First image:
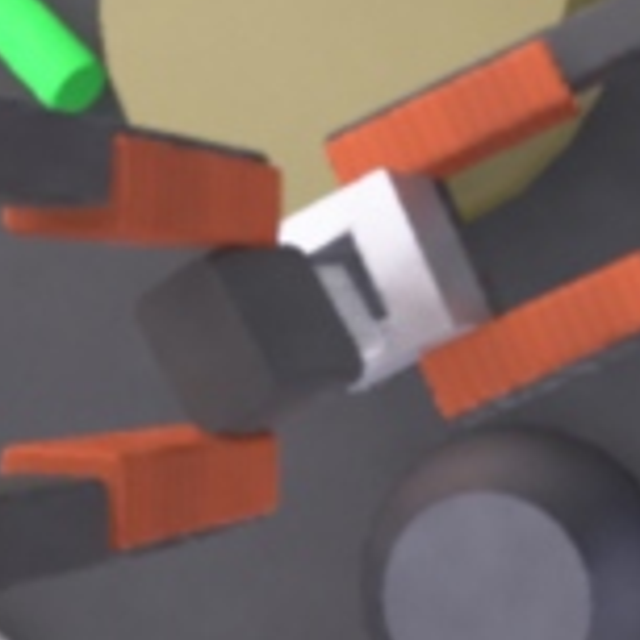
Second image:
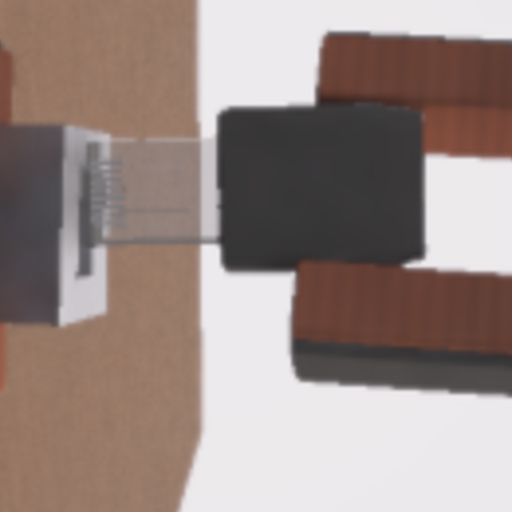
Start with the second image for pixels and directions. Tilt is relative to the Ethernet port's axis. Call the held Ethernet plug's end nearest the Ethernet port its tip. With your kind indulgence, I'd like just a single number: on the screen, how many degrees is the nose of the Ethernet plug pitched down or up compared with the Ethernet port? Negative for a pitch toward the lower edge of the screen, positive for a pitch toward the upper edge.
-3°
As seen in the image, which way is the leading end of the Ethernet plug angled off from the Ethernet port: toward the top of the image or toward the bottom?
bottom
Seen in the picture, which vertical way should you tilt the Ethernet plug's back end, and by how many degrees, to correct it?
Down, 3°
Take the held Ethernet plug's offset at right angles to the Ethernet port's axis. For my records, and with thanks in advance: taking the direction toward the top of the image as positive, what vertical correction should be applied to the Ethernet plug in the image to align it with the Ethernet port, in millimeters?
-4 mm
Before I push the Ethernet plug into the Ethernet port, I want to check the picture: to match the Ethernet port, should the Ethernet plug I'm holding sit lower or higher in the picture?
lower
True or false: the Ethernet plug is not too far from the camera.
False
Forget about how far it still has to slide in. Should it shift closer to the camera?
Yes
